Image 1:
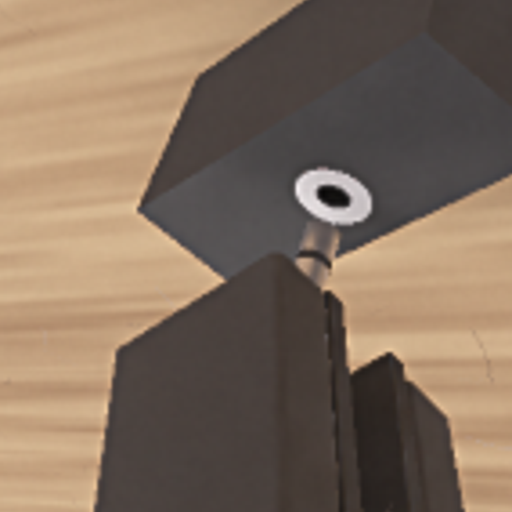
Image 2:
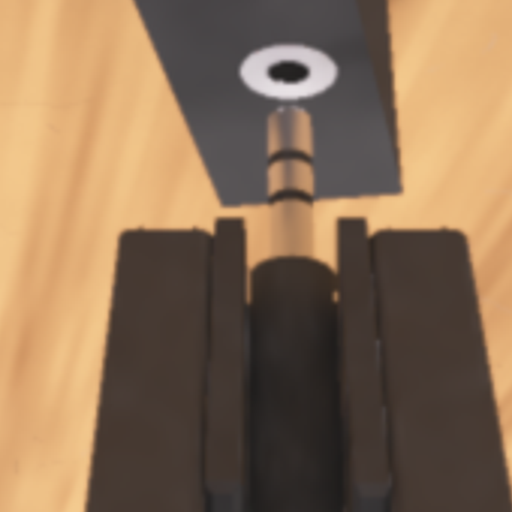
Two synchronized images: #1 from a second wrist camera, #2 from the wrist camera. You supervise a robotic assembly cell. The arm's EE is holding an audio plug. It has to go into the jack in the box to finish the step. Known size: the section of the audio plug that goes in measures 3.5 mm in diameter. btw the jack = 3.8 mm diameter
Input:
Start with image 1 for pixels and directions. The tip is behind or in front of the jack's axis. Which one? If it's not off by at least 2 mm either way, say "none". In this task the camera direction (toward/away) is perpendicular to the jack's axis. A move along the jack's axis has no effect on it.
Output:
none

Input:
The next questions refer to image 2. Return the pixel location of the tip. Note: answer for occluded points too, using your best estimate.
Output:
(289, 114)

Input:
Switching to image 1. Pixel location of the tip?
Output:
(324, 227)

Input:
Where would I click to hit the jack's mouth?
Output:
(333, 196)

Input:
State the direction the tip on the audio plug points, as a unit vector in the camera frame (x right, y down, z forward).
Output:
[0.34, -0.61, 0.72]

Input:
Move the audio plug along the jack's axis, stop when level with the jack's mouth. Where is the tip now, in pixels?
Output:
(333, 196)

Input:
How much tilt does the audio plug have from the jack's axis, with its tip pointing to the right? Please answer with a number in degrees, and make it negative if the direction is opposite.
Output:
0

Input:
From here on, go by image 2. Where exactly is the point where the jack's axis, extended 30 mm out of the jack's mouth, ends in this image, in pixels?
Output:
(296, 433)

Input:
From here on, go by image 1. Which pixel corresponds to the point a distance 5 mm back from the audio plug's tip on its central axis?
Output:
(311, 267)

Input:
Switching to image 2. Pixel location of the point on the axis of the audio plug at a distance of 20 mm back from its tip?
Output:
(294, 352)

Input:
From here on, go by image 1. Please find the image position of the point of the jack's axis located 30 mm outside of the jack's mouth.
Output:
(251, 463)

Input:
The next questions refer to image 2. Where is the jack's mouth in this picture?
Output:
(288, 72)

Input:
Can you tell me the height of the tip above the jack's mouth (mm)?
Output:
4.1

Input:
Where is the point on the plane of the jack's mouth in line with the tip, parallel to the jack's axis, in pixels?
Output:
(288, 71)
